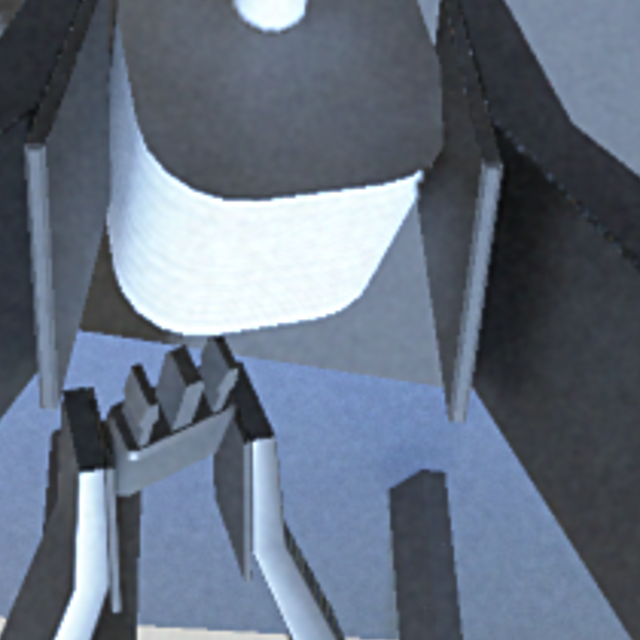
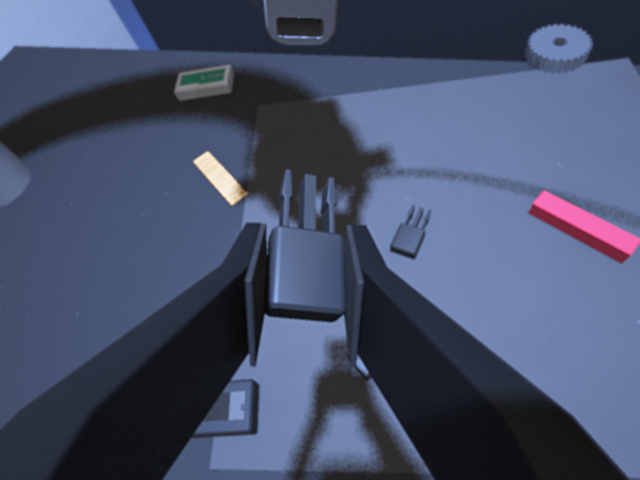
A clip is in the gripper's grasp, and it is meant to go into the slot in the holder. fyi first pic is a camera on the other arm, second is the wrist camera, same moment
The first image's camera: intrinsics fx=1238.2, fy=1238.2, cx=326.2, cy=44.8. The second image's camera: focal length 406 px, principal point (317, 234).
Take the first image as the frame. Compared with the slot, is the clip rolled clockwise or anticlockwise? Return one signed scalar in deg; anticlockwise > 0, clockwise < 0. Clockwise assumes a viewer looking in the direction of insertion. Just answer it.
-15
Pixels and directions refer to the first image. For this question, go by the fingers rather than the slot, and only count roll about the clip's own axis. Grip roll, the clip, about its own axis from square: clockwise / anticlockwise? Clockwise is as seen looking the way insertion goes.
clockwise
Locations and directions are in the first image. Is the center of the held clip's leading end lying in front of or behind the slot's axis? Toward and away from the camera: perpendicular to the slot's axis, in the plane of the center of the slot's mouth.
behind
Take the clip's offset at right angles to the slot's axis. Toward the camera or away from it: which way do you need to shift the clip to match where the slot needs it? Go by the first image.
Toward
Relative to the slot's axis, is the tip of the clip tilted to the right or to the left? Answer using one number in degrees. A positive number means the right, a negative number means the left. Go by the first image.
0
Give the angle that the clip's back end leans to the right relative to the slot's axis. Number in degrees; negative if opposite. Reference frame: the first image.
0
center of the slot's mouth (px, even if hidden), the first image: (223, 162)
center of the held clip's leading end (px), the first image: (185, 366)
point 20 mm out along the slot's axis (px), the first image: (200, 245)
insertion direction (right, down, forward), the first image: [0.20, -0.56, -0.80]
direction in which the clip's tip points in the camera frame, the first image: [0.20, -0.56, -0.80]
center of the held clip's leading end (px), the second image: (307, 180)
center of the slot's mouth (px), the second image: (299, 27)
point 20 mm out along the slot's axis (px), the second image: (298, 63)
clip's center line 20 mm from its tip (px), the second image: (306, 238)
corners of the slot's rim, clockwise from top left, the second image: (275, 17), (323, 18), (323, 38), (277, 37)
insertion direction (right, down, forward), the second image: [0.01, -0.88, 0.48]
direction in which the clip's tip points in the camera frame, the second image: [0.01, -0.88, 0.48]
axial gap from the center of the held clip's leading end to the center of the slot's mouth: 69.3 mm
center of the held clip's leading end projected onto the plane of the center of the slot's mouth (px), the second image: (310, 34)
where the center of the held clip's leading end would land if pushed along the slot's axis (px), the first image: (257, 136)
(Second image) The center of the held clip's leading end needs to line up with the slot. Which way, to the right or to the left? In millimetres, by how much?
4.2 mm left
